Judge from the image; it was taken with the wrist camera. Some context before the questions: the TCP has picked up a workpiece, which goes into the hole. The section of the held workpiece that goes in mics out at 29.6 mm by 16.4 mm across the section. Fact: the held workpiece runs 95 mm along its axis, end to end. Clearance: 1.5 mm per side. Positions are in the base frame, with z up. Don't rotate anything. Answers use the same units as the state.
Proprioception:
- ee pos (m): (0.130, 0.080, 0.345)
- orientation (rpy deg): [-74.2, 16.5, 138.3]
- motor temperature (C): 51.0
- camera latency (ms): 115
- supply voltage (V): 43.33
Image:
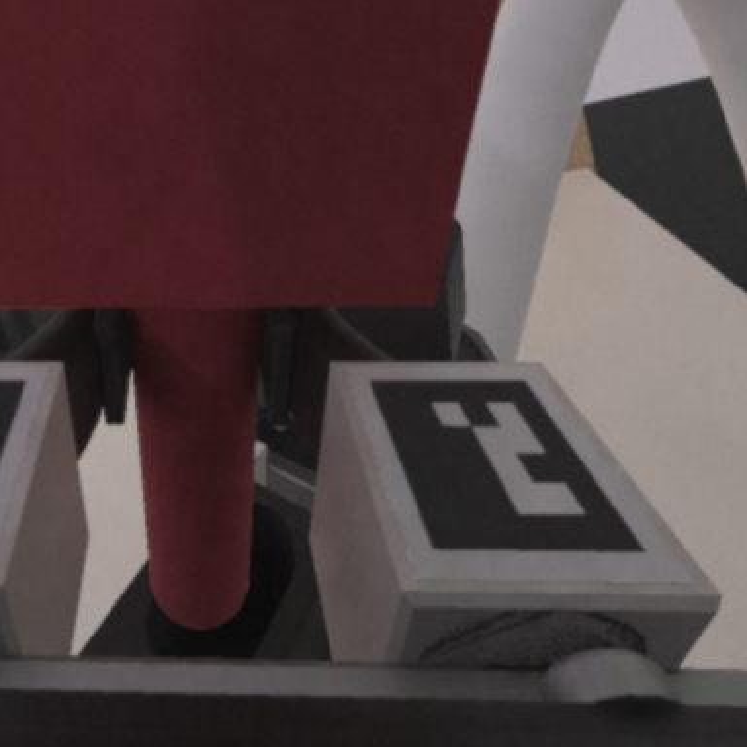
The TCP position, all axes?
(0.130, 0.080, 0.345)
